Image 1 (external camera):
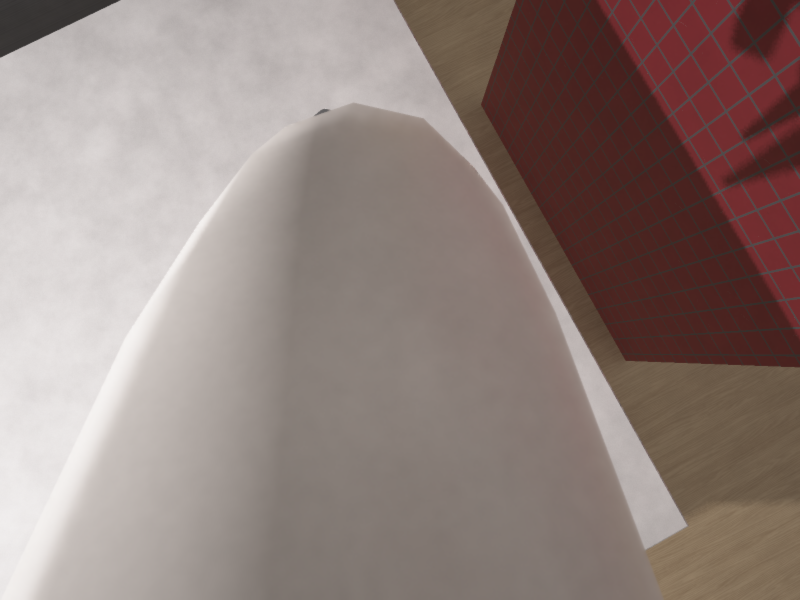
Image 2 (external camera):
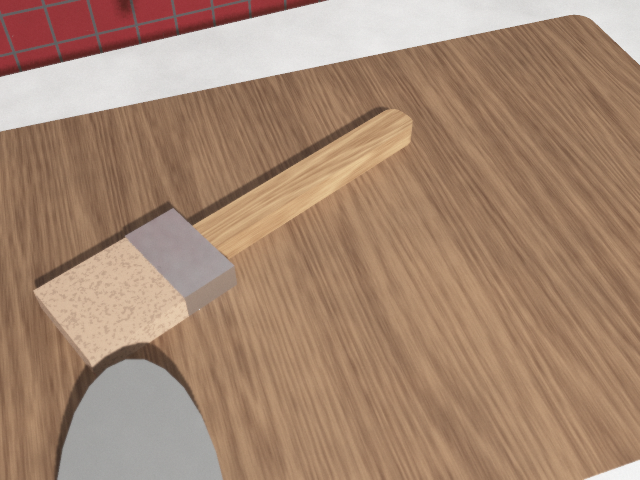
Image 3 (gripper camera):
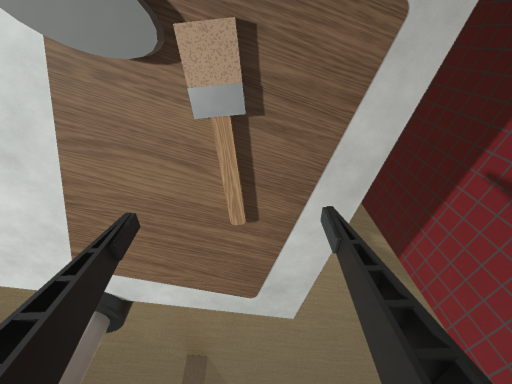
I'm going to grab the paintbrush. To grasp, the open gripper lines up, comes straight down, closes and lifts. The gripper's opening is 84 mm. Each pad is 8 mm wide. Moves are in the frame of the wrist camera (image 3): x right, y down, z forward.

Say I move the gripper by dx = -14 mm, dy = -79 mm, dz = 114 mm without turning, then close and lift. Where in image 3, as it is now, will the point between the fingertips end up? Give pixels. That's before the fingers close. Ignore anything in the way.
(228, 119)

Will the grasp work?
Yes.

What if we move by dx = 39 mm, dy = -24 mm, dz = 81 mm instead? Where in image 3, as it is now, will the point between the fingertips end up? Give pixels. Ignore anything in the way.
(289, 175)

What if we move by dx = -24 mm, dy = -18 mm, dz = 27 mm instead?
(193, 180)

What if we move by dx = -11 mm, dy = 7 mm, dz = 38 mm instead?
(219, 222)

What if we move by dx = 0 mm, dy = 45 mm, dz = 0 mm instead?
(230, 313)

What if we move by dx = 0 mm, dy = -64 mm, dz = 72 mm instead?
(240, 122)

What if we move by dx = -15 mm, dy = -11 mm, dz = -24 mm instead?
(180, 194)

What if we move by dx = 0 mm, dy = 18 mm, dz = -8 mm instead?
(228, 261)

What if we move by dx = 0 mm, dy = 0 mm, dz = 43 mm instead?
(237, 209)
